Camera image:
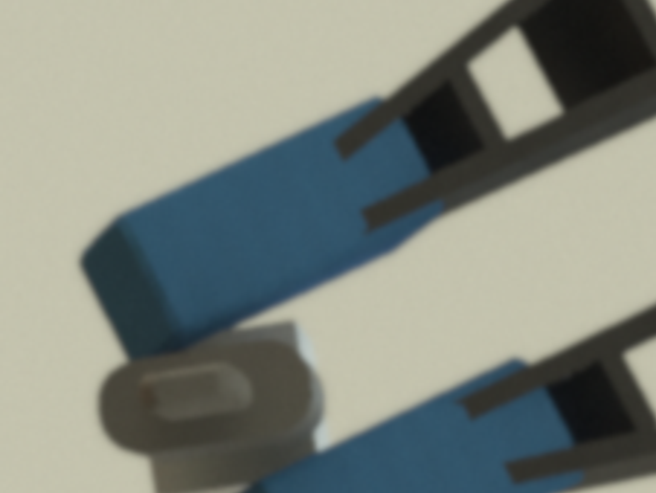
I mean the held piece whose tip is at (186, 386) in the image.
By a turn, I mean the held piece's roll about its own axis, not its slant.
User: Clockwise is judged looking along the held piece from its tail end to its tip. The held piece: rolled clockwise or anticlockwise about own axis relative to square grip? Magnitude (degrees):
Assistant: 18 degrees anticlockwise
